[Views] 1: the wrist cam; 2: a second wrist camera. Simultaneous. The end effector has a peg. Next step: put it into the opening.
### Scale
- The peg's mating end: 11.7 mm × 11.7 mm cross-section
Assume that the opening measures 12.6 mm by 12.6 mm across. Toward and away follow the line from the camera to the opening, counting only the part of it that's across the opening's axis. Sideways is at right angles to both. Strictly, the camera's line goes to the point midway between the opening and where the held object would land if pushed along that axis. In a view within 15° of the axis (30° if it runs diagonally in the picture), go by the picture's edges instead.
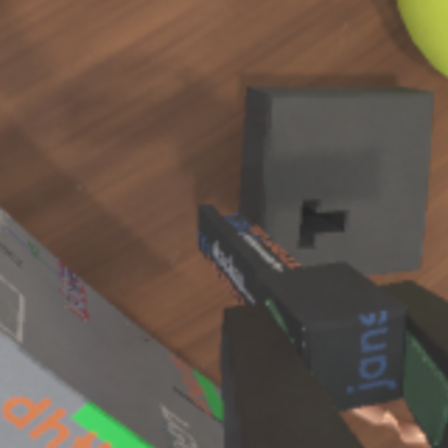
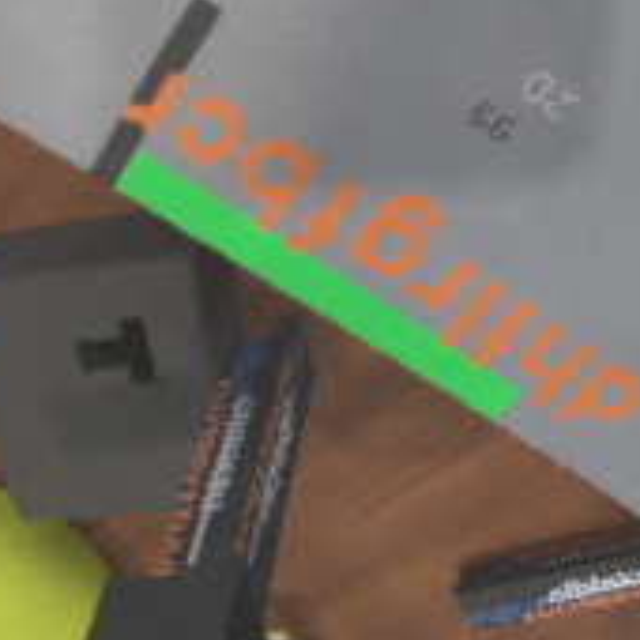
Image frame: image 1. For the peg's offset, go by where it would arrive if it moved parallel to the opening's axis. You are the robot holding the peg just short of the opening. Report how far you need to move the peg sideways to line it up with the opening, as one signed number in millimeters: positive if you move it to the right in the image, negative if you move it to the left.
+27.9 mm
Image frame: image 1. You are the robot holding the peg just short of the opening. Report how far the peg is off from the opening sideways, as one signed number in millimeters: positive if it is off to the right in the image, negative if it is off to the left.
-27.9 mm
